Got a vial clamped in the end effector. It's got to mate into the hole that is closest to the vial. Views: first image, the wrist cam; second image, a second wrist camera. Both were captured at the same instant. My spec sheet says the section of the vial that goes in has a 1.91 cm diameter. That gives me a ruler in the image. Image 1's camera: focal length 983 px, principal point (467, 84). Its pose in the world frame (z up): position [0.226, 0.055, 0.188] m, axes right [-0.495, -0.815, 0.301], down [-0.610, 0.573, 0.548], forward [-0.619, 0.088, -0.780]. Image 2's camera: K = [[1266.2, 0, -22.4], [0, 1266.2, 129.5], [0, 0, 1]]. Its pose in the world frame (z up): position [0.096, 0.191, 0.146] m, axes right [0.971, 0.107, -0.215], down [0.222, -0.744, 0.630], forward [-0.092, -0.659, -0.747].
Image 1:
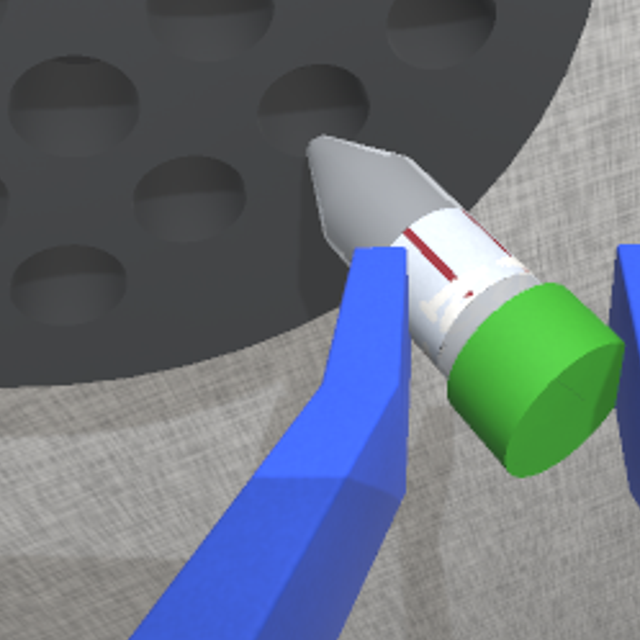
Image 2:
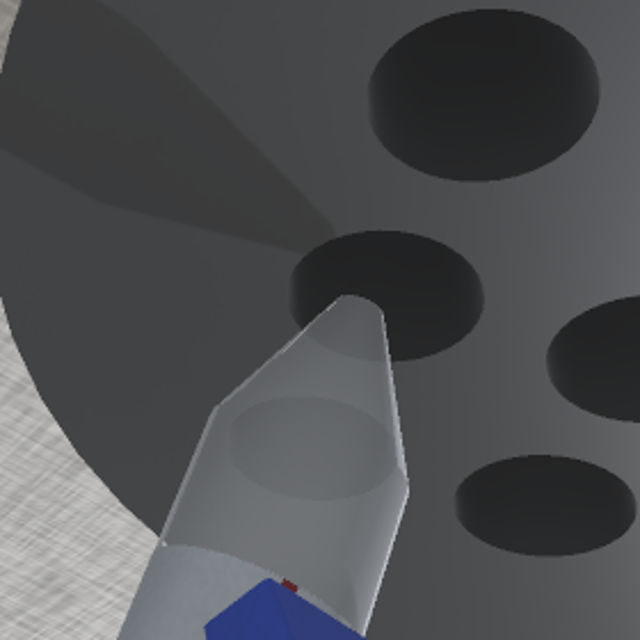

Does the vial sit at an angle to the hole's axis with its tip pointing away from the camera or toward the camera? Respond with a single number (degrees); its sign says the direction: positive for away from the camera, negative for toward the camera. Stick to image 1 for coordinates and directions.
-6
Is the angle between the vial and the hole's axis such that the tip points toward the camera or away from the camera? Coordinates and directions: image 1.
toward
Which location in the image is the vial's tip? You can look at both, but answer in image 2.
(359, 309)
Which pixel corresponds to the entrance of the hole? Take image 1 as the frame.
(314, 111)
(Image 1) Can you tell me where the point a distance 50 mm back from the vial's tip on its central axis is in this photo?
(499, 335)
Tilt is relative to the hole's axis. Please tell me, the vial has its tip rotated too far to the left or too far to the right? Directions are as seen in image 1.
Too far to the left.
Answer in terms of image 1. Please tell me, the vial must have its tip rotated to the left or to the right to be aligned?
To the right.
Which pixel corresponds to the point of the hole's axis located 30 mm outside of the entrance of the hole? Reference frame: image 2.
(391, 548)
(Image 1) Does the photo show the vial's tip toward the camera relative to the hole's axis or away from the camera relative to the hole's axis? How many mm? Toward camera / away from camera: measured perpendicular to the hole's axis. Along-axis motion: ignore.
away, 4.1 mm
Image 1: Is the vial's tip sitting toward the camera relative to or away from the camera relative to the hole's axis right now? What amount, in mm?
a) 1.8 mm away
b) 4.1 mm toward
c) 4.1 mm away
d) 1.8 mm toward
c
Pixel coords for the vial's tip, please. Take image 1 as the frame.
(319, 147)
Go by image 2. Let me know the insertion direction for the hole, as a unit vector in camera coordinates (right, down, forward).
[0.21, -0.63, 0.75]
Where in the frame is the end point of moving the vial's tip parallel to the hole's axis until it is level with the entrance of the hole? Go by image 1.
(314, 131)
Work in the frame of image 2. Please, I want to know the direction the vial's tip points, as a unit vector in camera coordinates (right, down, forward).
[0.45, -0.74, 0.51]
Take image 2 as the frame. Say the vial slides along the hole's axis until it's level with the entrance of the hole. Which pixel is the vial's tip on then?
(359, 275)
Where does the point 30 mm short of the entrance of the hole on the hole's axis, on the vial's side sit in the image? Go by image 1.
(349, 224)
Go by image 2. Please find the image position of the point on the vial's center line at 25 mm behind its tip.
(279, 530)
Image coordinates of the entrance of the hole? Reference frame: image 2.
(383, 299)
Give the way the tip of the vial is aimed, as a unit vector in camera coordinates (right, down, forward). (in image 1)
[-0.61, -0.50, 0.62]
